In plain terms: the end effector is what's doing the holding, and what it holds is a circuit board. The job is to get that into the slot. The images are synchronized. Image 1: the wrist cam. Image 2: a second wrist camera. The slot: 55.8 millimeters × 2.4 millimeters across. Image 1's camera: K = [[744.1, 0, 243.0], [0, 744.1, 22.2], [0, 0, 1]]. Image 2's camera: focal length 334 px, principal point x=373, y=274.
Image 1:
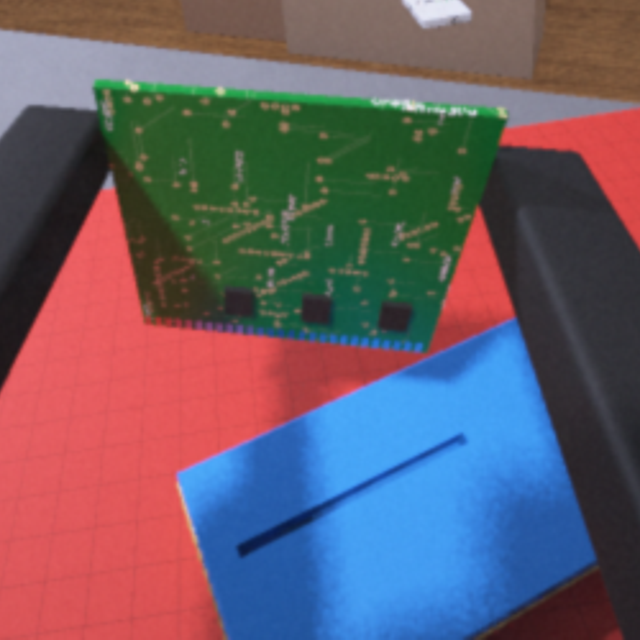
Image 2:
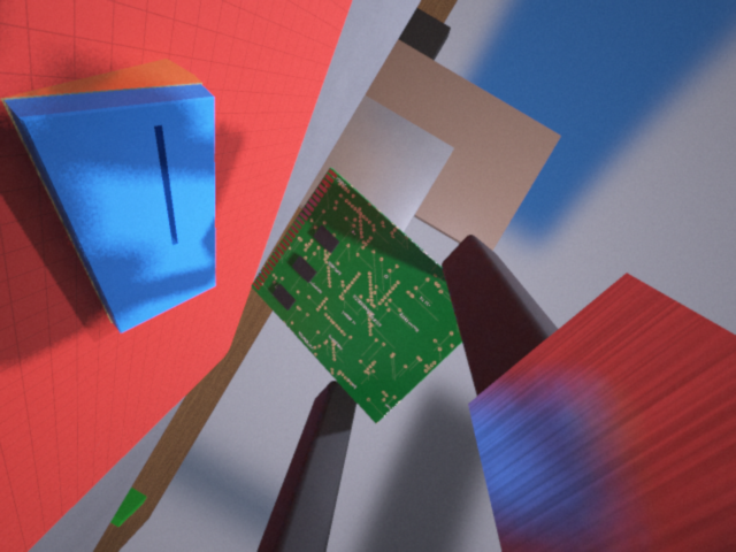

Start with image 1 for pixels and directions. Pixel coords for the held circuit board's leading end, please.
x=283, y=335

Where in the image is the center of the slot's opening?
x=357, y=492

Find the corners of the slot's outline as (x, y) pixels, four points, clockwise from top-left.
x=235, y=545, x=462, y=432, x=468, y=442, x=240, y=558

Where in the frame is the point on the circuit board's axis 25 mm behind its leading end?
x=287, y=268

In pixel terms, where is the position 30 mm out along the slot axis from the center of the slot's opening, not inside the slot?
x=371, y=441

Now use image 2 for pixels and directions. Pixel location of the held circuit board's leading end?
x=288, y=230

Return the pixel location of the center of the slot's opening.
x=168, y=195

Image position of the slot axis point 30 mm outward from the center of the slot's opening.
x=217, y=249

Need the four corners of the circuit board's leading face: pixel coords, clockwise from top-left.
x=328, y=168, x=331, y=169, x=254, y=283, x=251, y=284

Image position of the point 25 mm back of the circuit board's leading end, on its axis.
x=335, y=278

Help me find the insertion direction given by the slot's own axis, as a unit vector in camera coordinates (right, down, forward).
[-0.70, -0.68, 0.21]

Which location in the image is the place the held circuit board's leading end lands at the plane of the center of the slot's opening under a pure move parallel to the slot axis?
x=219, y=161

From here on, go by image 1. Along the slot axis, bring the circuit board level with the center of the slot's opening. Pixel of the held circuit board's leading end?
x=279, y=416

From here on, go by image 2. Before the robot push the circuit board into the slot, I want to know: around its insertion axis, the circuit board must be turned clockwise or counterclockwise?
Counterclockwise

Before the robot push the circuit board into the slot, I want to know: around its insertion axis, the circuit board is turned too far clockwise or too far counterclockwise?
Too far clockwise

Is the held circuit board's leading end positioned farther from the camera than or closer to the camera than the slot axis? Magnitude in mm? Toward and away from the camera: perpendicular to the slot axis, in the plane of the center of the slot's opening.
3 mm farther
